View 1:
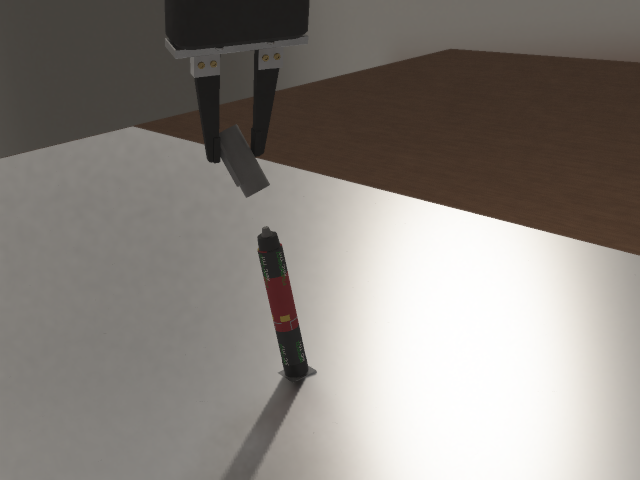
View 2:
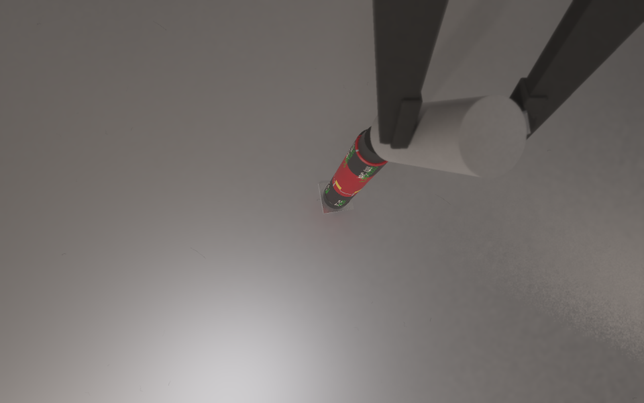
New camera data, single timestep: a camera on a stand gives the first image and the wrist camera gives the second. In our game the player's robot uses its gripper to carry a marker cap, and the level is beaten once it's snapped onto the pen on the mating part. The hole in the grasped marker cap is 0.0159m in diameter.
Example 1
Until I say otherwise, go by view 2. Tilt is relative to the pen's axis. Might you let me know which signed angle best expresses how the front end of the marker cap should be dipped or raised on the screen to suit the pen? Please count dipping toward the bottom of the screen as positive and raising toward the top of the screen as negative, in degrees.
+21°

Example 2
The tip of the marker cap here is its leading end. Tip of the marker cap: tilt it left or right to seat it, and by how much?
Right by 11°

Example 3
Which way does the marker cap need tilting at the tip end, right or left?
Right

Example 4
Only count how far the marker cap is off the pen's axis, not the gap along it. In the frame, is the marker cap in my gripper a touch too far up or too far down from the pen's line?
down

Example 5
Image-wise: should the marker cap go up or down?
Up
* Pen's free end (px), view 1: (265,227)
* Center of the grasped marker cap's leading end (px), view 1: (258,191)
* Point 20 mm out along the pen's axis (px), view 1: (259,200)
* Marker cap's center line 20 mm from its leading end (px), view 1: (243,165)
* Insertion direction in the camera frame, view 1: [0.18, 0.91, 0.37]
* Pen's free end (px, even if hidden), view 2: (384,134)
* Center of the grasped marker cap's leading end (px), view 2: (395,134)
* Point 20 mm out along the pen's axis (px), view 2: (400,113)
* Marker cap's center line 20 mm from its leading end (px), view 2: (428,135)
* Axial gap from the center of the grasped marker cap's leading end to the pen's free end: 23.0 mm
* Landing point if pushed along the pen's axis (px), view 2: (377,155)
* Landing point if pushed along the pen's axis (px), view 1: (265,222)
